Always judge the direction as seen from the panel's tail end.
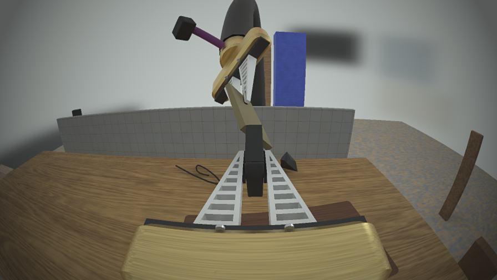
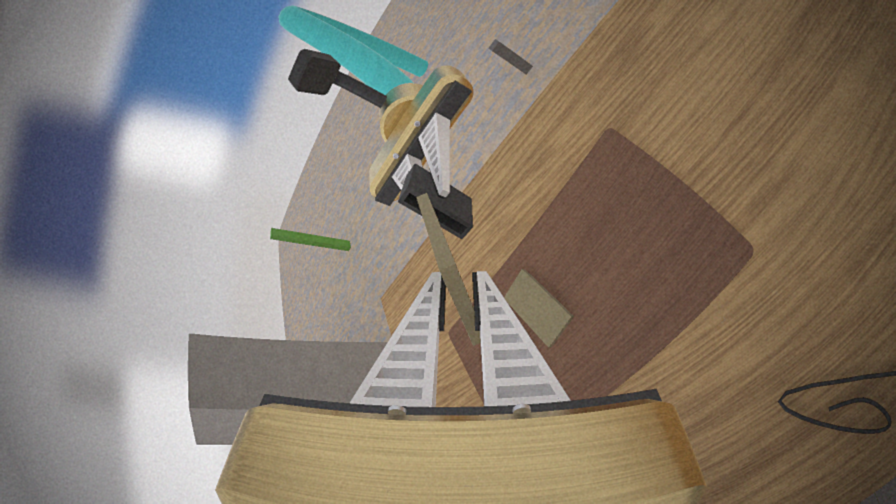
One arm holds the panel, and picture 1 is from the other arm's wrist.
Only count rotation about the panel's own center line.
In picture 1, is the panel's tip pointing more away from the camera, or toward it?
toward

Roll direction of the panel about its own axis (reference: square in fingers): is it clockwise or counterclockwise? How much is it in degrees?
counterclockwise, 18 degrees

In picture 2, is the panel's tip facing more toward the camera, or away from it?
away

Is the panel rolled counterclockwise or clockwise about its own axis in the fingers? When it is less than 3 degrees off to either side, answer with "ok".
counterclockwise
